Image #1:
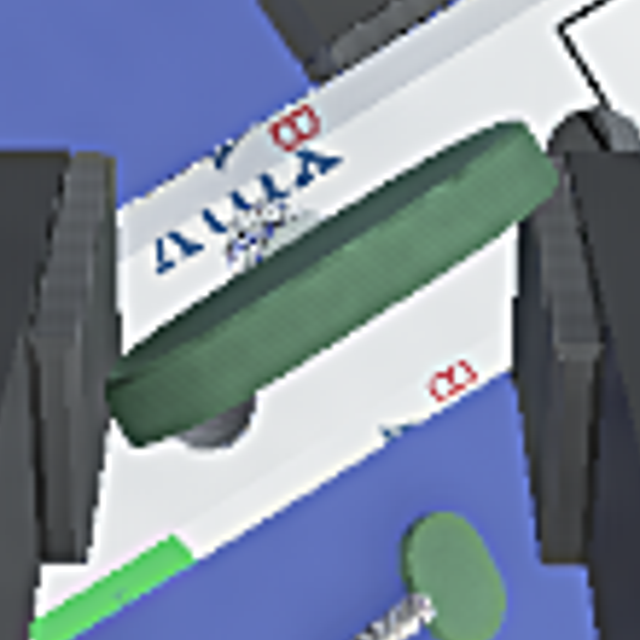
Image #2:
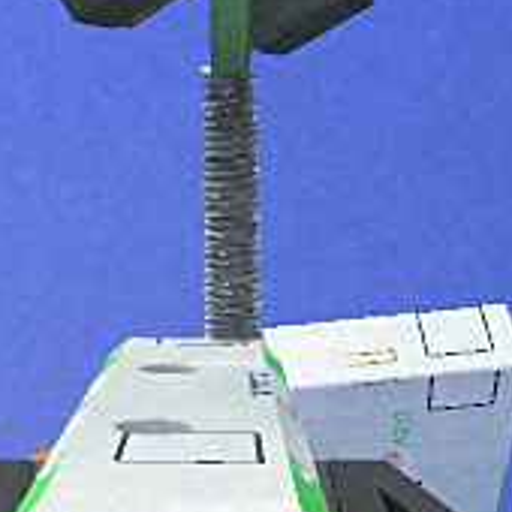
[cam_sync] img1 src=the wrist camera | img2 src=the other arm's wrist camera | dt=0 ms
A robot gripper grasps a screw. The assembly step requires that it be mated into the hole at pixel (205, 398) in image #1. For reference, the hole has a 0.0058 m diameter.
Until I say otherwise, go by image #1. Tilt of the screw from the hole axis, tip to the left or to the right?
Left

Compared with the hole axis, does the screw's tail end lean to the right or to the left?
Right

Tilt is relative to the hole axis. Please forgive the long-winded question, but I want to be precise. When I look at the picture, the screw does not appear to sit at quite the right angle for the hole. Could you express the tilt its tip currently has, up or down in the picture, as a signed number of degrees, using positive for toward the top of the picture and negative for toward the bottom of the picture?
-2°

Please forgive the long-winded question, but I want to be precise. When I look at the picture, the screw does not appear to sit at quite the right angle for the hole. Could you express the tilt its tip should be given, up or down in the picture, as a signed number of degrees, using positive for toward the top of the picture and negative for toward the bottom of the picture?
+2°

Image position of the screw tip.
[267, 244]

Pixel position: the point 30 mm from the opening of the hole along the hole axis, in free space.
[169, 500]

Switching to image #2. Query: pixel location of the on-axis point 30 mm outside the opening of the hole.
[172, 32]

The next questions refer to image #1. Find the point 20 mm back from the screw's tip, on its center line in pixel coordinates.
[304, 265]

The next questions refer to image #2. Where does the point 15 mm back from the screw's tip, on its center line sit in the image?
[231, 160]

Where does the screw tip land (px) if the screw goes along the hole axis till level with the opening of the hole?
[232, 383]

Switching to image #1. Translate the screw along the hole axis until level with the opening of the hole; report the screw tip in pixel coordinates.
[269, 238]

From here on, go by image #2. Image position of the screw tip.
[233, 337]

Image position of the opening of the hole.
[170, 368]

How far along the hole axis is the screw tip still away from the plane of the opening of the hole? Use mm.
4 mm

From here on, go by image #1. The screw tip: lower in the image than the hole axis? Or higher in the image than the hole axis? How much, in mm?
9 mm higher

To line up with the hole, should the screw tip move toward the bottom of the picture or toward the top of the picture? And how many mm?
9 mm down

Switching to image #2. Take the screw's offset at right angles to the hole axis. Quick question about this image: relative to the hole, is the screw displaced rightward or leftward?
It's displaced rightward.

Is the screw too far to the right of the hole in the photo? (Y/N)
Y
